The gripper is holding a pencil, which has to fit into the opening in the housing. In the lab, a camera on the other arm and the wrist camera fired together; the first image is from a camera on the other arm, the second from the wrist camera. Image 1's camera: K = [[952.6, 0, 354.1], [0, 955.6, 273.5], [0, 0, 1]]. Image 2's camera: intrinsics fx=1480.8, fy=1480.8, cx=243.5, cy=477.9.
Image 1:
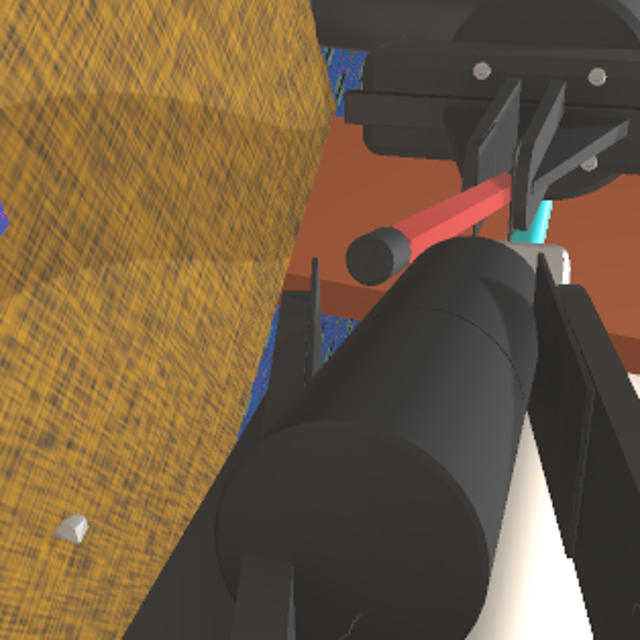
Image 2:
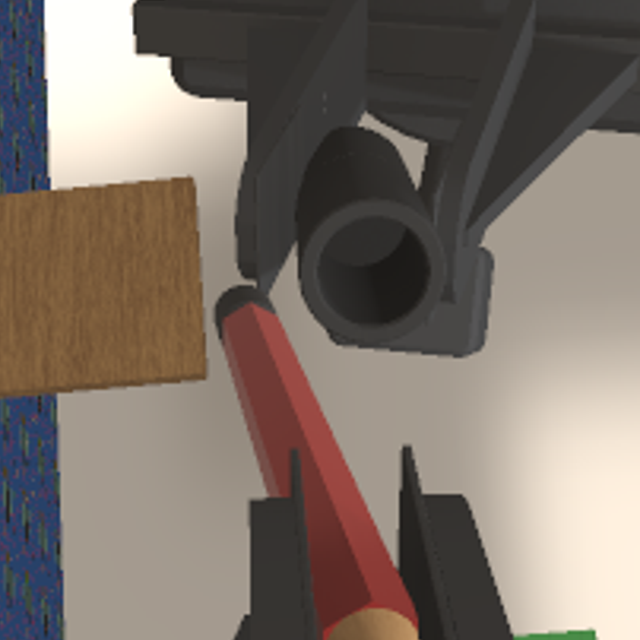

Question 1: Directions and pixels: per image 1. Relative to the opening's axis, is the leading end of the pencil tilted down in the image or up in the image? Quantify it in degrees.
up, 1 deg
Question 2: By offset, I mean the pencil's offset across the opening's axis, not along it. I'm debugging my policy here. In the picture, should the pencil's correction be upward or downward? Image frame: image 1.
Downward
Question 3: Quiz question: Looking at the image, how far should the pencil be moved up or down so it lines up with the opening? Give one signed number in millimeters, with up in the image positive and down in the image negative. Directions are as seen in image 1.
-2.8 mm
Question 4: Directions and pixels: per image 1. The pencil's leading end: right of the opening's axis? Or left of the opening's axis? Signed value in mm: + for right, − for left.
-17.0
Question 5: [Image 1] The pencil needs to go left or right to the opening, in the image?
Right
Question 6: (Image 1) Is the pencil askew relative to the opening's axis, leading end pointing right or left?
left
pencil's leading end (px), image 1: (367, 262)
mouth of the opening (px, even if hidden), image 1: (470, 308)
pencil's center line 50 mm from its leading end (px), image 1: (455, 214)
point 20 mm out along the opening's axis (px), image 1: (488, 273)
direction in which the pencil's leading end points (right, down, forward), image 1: [-0.36, 0.20, -0.91]
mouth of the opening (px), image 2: (372, 273)
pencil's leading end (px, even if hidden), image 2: (242, 312)
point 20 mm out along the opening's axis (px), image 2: (381, 312)
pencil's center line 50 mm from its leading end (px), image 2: (290, 438)
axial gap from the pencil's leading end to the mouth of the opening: 11.3 mm
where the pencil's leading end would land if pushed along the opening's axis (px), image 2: (244, 290)
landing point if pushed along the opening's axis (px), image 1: (347, 280)
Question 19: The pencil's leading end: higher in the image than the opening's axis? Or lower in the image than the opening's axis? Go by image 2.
lower
